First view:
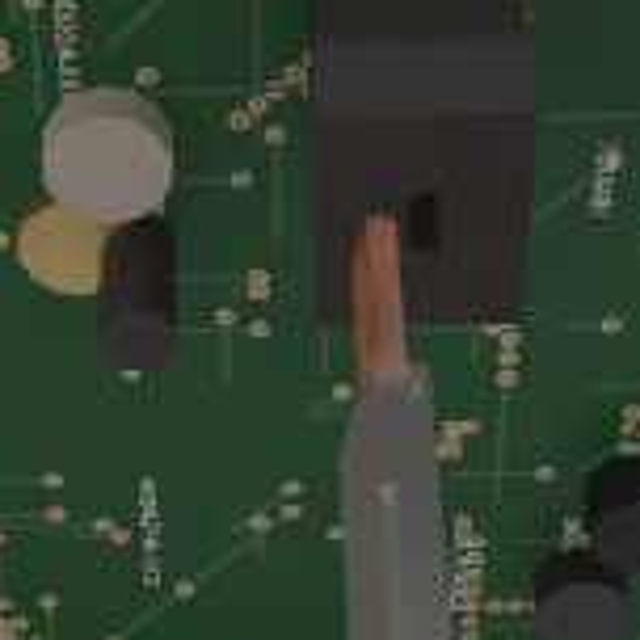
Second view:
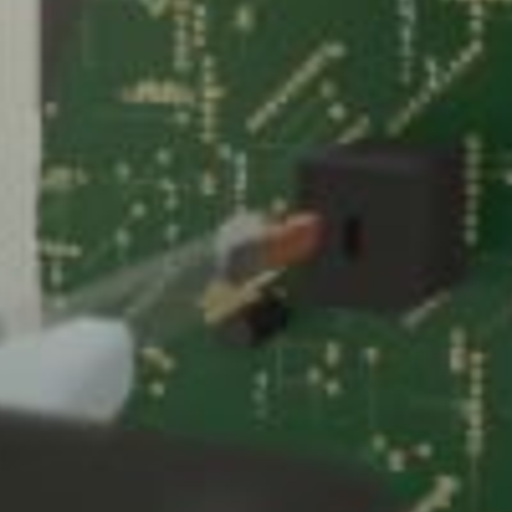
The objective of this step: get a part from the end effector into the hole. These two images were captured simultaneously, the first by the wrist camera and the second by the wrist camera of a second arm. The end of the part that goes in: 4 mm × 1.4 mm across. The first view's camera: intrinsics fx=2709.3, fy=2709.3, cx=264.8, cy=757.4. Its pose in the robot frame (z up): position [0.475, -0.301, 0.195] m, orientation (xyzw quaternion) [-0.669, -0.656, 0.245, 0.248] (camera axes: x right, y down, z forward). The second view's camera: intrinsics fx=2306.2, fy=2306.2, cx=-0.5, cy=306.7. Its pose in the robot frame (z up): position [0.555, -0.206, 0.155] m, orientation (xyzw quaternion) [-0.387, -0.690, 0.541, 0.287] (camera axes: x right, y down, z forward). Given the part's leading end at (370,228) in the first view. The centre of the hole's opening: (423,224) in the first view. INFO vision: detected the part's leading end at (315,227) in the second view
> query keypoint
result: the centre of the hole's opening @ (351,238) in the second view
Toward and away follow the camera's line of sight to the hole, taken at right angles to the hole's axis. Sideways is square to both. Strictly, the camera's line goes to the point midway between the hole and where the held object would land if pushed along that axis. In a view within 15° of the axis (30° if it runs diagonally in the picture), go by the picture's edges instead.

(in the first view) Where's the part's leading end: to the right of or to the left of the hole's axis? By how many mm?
Left, 2.7 mm
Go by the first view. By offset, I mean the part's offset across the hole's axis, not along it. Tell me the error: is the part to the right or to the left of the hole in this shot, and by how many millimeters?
To the left, 2.7 millimeters
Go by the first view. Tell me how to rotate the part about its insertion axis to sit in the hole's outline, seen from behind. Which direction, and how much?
Counterclockwise, 13.2 degrees
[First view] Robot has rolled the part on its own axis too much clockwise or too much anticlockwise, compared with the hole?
clockwise
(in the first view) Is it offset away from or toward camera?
Toward
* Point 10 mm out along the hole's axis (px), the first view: (434,352)
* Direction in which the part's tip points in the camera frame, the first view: [-0.02, -0.76, 0.65]
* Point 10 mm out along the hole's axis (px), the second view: (304,261)
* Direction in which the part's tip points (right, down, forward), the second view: [0.54, -0.22, 0.81]
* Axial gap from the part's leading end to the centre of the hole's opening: 1.7 mm
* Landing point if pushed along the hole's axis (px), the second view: (323,224)
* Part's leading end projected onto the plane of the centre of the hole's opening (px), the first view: (369,207)
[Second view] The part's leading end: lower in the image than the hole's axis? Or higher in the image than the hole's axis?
Higher
